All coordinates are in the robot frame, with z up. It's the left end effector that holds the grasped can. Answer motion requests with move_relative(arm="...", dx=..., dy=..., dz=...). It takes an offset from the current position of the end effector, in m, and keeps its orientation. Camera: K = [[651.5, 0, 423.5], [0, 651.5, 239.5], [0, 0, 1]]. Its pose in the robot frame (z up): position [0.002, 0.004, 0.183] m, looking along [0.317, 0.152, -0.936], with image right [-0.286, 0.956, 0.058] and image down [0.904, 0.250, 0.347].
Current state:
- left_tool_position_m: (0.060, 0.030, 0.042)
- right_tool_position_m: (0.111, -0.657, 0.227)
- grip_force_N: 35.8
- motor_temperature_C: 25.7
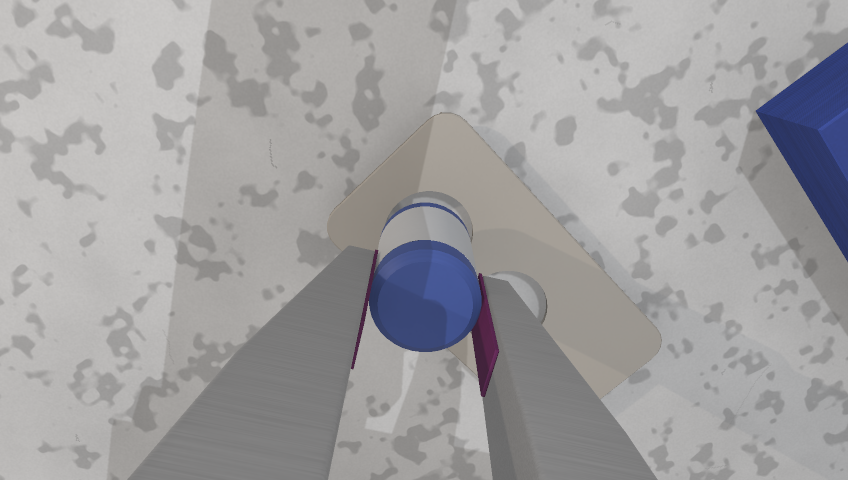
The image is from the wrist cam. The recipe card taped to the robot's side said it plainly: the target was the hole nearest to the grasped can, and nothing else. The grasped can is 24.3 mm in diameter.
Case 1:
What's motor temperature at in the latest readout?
25.7 C
